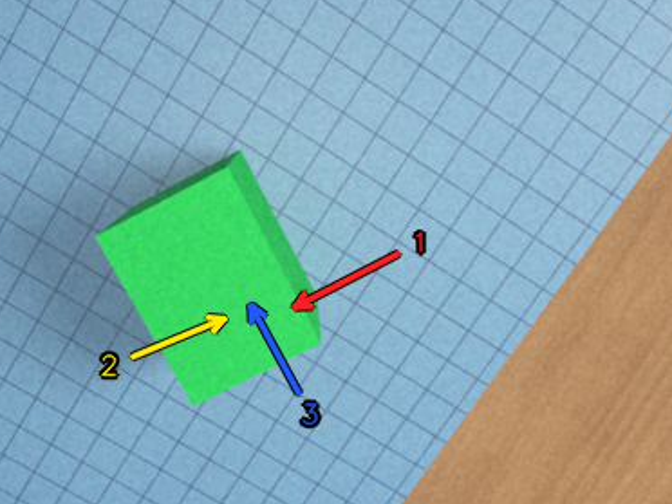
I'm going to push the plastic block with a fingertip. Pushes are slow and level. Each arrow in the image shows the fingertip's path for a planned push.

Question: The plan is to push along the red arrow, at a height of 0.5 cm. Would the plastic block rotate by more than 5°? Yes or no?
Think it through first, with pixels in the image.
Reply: The push goes from (397, 254) to (295, 306).
In the image, it goes mostly left.
The center of mass is at (218, 269). Projected to the push's height, it's at (224, 255).
The push's line passes below the center of mass.
Pushing left, below the center of mass, turns it clockwise.
Answer: Yes
